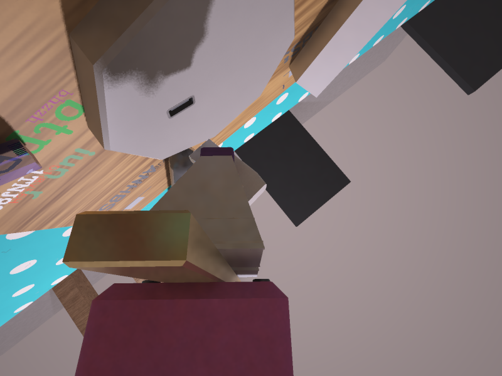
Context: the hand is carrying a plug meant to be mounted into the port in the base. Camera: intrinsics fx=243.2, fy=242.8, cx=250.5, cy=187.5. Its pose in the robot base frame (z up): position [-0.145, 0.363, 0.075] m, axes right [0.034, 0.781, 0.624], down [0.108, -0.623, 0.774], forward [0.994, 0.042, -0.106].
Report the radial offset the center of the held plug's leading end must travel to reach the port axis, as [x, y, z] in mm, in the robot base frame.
[3.4, 5.5, 0.0]
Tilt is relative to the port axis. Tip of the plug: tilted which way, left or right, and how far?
10.6° to the left
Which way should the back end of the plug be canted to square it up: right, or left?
It should be canted left.
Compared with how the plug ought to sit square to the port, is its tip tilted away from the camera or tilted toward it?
Away from the camera
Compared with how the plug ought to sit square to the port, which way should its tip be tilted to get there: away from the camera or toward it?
Toward it
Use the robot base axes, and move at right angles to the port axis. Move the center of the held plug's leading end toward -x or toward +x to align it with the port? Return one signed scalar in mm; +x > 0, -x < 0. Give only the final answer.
3.4
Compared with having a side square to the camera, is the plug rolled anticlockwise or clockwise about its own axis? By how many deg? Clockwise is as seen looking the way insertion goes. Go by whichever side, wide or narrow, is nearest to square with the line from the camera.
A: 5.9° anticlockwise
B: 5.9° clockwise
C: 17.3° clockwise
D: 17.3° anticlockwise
C
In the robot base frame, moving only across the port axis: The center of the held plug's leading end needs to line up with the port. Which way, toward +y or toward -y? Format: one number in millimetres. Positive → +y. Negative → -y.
5.5
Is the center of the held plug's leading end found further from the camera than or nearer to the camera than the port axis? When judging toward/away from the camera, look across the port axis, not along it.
nearer
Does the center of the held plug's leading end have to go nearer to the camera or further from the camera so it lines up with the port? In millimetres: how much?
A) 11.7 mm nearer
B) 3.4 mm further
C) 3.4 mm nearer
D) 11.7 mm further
B
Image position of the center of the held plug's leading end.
(199, 149)
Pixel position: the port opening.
(181, 107)
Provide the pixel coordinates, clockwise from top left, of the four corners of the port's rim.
(168, 111), (192, 96), (193, 103), (170, 117)
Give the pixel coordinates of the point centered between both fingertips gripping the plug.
(220, 162)
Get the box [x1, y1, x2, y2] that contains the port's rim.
[168, 96, 193, 117]
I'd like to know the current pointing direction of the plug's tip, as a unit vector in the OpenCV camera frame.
[-0.74, -0.61, 0.28]
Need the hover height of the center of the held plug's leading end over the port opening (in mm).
22.6 mm
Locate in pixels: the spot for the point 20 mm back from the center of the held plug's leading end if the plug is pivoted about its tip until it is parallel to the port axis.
(228, 185)
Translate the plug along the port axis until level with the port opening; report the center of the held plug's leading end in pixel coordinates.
(169, 111)
